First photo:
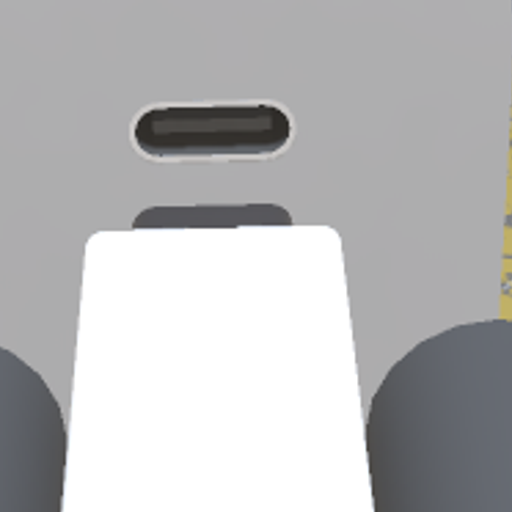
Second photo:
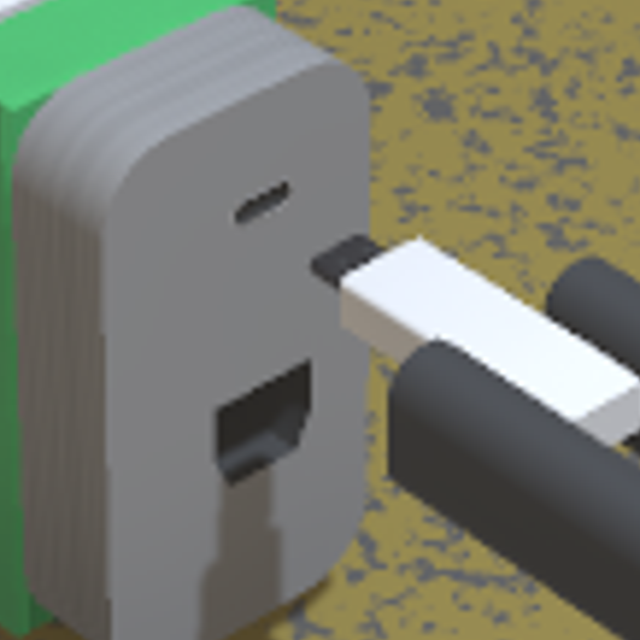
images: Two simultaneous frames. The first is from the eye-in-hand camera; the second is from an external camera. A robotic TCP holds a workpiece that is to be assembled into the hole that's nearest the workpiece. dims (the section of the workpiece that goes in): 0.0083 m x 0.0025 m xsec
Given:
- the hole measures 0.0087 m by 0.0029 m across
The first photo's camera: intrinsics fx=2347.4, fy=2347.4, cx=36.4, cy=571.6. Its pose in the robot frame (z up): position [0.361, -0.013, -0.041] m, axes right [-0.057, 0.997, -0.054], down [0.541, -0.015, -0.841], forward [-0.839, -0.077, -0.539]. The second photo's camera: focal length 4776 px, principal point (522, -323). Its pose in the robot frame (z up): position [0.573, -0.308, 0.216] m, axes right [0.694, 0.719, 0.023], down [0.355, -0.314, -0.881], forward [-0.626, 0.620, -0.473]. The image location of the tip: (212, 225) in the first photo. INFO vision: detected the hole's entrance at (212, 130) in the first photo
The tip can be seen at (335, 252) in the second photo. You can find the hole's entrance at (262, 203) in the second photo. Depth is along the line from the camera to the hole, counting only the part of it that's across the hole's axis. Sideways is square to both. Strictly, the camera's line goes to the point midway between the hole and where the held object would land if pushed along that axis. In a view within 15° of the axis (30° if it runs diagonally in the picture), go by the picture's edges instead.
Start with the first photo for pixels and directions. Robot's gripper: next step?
It's lined up and straight, so slide it straight in.
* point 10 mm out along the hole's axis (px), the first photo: (213, 203)
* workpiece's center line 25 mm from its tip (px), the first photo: (215, 469)
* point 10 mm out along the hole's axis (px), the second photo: (321, 241)
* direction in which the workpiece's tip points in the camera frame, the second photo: [-0.69, -0.36, 0.63]
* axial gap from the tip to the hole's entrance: 12 mm
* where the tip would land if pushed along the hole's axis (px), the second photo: (261, 205)
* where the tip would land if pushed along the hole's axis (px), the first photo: (210, 133)
